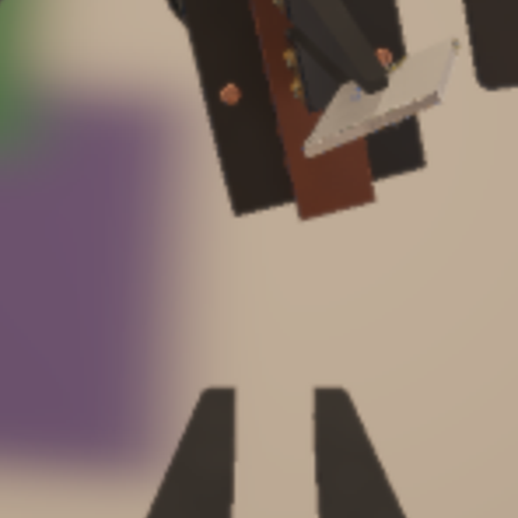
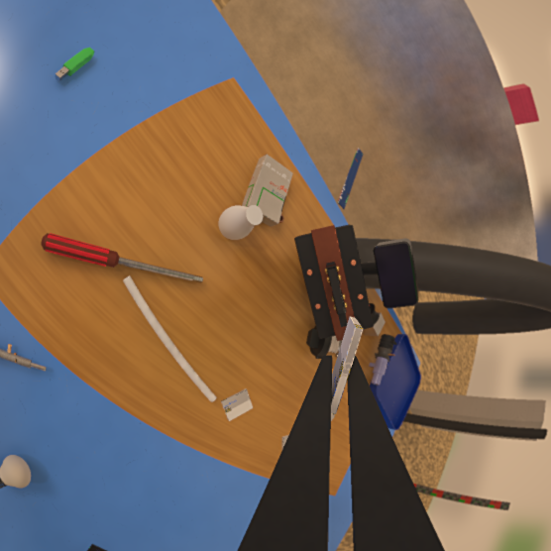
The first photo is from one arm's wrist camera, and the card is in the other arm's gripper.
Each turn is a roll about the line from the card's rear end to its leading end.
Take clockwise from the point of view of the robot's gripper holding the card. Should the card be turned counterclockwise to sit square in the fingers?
Yes
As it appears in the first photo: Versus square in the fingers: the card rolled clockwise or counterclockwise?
Counterclockwise
